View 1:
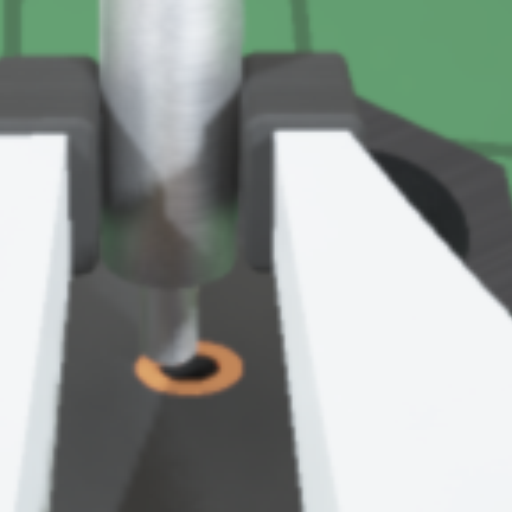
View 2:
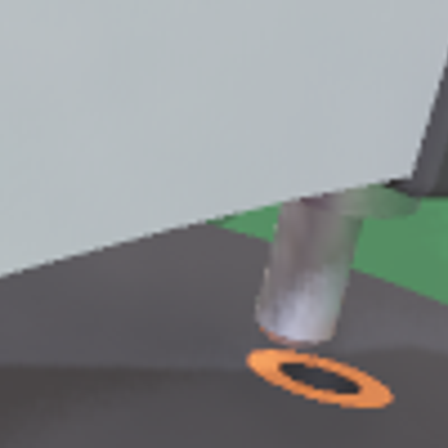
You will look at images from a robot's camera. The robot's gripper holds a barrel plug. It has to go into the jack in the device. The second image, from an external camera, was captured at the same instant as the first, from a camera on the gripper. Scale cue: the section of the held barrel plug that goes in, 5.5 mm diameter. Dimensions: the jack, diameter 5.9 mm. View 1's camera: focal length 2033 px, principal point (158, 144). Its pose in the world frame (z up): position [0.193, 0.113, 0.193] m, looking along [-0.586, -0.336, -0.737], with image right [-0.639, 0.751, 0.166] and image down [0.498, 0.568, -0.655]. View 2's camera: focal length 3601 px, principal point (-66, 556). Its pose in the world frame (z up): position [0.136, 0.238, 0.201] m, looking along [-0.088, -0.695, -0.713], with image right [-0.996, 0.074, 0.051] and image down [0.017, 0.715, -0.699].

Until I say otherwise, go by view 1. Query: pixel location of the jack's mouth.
(189, 367)

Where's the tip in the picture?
(167, 355)

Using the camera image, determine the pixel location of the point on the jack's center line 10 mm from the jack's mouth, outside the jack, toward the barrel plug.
(188, 273)

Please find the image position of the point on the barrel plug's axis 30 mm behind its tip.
(171, 64)

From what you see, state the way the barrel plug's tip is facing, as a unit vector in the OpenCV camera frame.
[-0.01, 0.89, 0.46]

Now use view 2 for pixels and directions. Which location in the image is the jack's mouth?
(319, 378)

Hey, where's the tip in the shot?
(290, 336)

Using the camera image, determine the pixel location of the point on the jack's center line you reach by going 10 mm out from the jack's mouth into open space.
(360, 239)

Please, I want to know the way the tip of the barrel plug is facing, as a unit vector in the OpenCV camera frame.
[-0.20, 0.89, 0.41]

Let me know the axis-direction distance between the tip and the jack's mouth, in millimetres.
2.4 mm

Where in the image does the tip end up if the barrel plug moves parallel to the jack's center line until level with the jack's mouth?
(281, 369)

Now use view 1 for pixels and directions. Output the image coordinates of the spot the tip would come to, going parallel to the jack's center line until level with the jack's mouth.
(167, 377)

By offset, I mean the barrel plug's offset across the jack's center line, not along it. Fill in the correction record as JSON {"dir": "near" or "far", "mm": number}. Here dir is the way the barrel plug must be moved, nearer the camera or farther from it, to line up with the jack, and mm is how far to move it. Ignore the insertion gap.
{"dir": "far", "mm": 1.8}

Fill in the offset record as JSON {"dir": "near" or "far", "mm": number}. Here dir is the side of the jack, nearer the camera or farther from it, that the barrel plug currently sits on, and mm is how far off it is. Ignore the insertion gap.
{"dir": "near", "mm": 1.8}
